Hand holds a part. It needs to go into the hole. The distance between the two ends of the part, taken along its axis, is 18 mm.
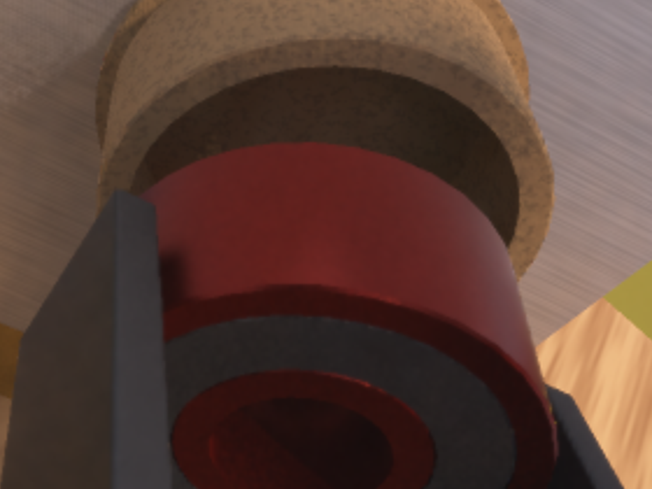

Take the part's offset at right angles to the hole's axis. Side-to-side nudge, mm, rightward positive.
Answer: 2.8 mm
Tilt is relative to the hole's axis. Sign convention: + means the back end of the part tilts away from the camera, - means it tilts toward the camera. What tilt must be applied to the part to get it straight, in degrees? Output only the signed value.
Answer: +2
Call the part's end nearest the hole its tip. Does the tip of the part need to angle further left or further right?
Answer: Further left
